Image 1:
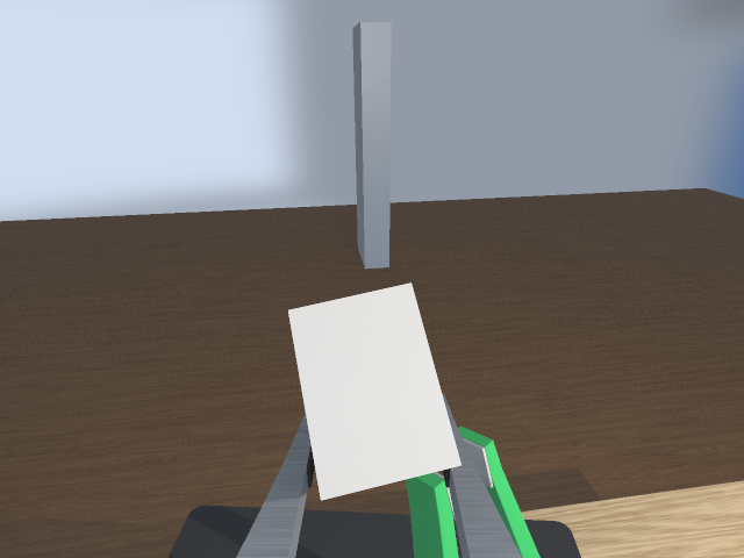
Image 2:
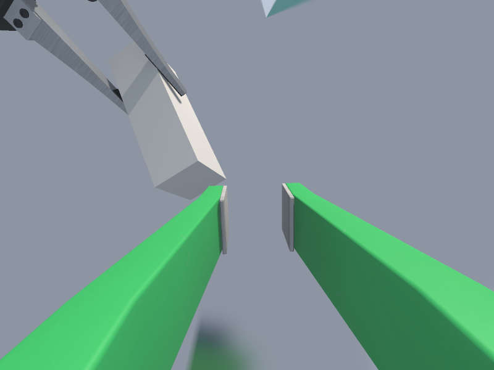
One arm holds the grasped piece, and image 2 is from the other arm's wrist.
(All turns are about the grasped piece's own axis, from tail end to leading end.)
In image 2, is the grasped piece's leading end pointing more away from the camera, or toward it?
toward
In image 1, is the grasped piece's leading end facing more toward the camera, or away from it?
away
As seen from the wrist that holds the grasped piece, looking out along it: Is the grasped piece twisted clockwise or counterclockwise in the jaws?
counterclockwise
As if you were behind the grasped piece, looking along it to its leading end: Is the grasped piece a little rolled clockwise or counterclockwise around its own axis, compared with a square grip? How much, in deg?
counterclockwise, 13°
